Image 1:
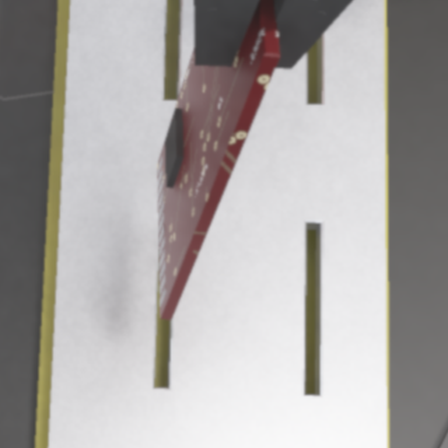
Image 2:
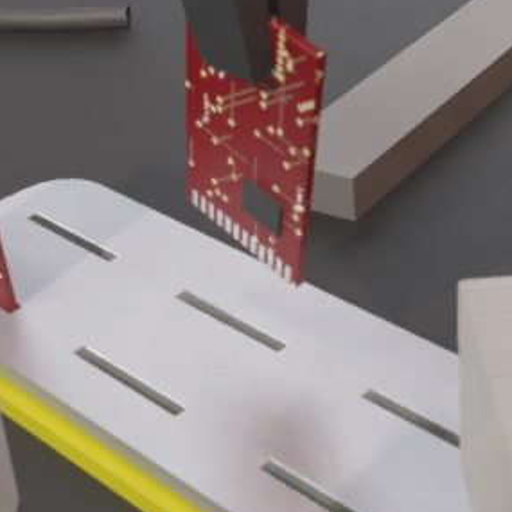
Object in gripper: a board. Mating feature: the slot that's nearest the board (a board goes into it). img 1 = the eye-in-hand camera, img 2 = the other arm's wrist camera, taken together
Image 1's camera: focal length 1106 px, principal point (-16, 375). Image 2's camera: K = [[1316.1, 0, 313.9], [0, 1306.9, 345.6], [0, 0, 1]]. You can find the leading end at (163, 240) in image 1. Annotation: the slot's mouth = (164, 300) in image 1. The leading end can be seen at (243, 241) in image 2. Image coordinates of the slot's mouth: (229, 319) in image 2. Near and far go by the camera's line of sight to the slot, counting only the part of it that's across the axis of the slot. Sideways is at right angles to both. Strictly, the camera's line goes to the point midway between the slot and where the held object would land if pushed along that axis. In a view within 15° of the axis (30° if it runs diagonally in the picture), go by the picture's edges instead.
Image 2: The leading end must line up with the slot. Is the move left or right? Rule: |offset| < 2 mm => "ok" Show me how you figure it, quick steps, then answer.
Leading end at (243, 241), slot at (229, 319)
Gap along the axis ≈ 16.6 mm
Pushed straight in, it lands at (253, 323)
Its miss has a component of 24.1 px right
Scale that way ≈ 5.8 px/mm
Offset = 24.1 / 5.8 = 4.2 mm
=> left
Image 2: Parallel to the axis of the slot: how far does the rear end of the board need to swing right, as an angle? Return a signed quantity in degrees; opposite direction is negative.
-6
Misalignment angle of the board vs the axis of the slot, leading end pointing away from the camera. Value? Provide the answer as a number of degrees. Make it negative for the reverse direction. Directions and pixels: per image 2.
19
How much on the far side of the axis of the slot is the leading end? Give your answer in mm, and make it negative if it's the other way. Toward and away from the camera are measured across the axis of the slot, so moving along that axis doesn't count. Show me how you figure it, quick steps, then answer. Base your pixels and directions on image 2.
Image 2: leading end at (243, 241), slot at (229, 319)
Image 1: leading end at (163, 240), slot at (164, 300)
Let g be the gap along the axis, d the offset away from image 2's camera, and s the offset to the right in image 2
s ≈ 4.2 mm
In image 2 it looks 12.5 mm out along the axis: 0.83 g + 0.56 d - 0.01 s = 12.5
In image 1 it looks 7.8 mm out along the axis: 0.26 g - 0.91 d + 0.32 s = 7.8
Solving: g = 16.7 mm, d = -2.3 mm
=> -2.3
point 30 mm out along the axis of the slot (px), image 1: (187, 242)
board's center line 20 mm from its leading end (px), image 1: (197, 144)
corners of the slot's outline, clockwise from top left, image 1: (159, 216), (174, 216), (169, 387), (154, 387)
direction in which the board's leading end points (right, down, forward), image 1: [-0.07, 0.48, 0.88]
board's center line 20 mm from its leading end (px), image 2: (247, 154)
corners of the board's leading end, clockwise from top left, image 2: (186, 199), (193, 195), (302, 284), (295, 289)
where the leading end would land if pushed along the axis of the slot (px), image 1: (153, 272)
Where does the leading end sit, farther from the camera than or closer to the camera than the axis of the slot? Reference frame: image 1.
farther
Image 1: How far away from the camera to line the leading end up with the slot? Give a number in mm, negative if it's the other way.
-3.7
